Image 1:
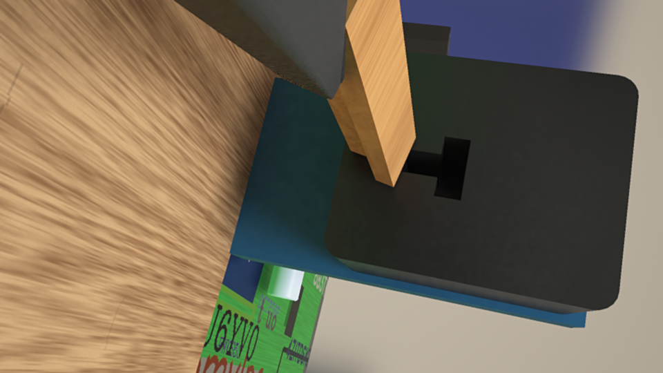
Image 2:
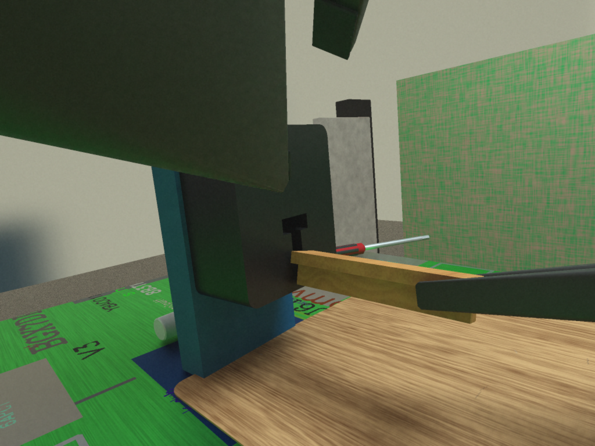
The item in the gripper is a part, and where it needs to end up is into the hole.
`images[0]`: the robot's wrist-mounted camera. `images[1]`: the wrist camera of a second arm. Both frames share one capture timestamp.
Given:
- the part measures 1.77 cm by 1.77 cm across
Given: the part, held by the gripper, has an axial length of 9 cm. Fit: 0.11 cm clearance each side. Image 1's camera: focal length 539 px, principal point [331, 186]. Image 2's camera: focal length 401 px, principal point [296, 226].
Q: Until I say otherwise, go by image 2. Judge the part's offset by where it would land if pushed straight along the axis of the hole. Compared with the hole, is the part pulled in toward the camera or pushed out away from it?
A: Pushed out
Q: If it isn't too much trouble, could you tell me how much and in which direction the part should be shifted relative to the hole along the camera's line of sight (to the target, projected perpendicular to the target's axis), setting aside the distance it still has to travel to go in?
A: 4.8 mm toward the camera
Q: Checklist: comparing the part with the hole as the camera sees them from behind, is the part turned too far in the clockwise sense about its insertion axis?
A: Yes
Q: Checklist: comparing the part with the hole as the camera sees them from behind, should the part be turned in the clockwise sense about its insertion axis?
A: No
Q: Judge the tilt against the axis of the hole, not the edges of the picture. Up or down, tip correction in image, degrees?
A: Down 2°
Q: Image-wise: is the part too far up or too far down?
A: Too far down
